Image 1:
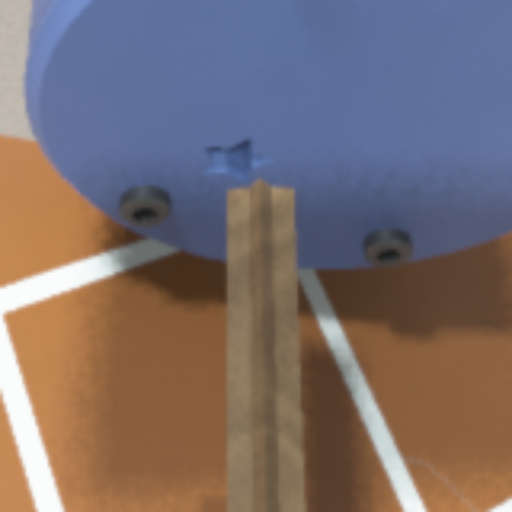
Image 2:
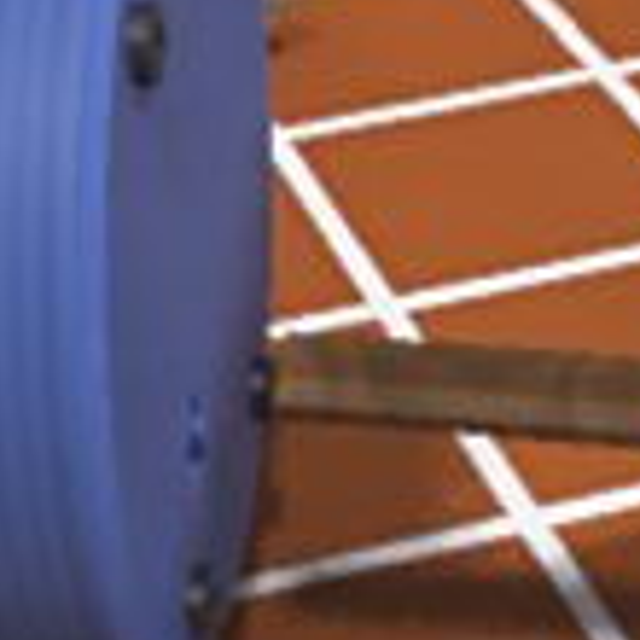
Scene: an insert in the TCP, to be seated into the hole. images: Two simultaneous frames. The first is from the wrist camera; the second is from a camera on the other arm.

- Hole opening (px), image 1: (234, 160)
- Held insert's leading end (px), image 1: (260, 193)
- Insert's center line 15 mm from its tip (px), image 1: (263, 338)
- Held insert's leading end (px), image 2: (280, 375)
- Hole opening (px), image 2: (197, 441)
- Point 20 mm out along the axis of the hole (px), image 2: (436, 447)
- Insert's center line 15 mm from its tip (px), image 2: (463, 389)
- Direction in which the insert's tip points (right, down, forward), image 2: [-0.99, -0.08, 0.11]
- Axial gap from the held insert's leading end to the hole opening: 7 mm
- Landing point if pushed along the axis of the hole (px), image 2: (191, 372)
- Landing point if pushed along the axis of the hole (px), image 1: (257, 131)
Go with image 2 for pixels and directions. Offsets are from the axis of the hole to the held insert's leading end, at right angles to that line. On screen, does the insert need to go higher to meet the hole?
No
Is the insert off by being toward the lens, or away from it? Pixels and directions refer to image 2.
Toward the lens, 3 mm.
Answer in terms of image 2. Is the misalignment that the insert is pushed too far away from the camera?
No
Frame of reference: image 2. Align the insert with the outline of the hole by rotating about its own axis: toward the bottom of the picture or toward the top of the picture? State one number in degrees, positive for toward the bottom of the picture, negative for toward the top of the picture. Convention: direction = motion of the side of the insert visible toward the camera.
-22.3
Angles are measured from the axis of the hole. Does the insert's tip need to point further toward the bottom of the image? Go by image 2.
Yes
